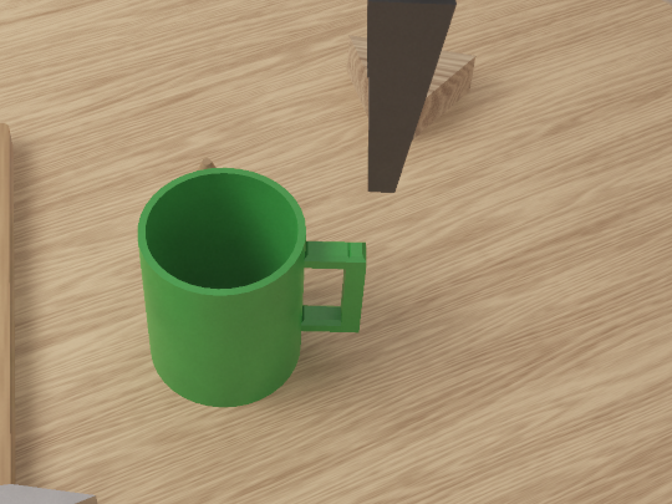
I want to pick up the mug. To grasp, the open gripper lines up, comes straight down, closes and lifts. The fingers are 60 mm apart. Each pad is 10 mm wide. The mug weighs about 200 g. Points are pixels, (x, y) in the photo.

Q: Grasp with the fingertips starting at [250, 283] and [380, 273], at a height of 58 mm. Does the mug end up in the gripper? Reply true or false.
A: true
